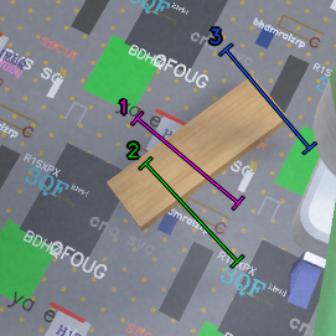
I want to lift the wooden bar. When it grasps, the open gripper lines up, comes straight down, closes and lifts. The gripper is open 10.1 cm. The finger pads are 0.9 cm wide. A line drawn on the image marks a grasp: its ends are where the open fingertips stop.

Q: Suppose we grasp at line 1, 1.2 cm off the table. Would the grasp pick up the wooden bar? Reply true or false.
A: true
